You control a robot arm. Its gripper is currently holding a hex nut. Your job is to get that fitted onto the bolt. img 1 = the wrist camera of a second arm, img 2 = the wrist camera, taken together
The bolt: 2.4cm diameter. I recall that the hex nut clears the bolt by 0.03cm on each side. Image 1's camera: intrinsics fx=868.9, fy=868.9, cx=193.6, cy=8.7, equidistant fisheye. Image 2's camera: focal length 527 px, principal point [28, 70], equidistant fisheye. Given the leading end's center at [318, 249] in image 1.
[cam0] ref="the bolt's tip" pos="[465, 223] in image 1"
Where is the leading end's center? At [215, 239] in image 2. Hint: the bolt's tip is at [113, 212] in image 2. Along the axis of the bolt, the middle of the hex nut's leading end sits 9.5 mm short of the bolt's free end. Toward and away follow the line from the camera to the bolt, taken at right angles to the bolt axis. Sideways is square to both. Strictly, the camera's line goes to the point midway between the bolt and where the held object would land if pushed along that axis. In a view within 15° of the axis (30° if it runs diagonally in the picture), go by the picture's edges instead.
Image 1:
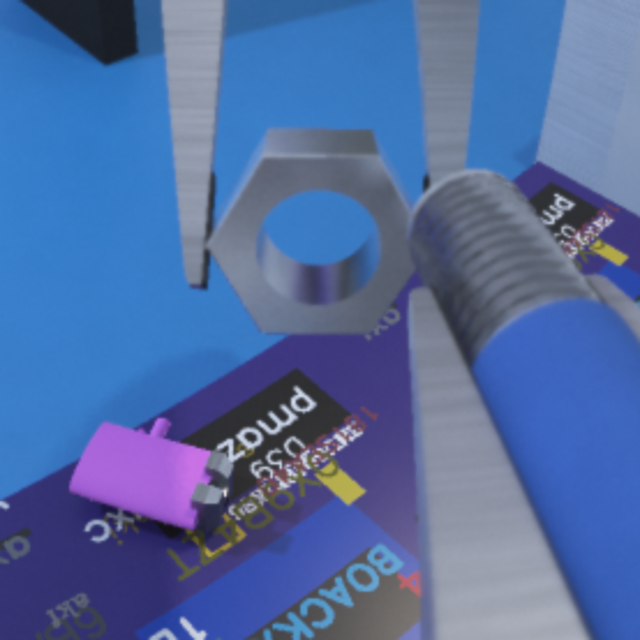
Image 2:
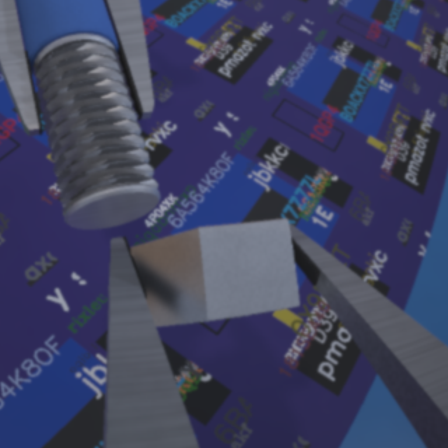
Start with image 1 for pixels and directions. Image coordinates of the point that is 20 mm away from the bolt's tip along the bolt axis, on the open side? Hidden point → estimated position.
[438, 178]
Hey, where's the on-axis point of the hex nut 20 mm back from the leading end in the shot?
[318, 214]
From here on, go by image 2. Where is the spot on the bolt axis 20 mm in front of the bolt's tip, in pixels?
[133, 293]
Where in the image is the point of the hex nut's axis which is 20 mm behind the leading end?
[223, 317]
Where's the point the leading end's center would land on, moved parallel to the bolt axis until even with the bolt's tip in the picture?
[204, 206]
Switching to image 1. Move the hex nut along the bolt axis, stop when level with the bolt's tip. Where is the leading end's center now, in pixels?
[325, 274]
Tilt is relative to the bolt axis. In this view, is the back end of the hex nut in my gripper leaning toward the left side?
No
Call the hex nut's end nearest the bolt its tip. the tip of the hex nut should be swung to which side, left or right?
right
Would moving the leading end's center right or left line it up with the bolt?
Right
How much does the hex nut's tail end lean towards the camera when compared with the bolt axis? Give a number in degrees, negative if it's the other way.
-10
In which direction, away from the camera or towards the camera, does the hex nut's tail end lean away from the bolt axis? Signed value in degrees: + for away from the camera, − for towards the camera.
10
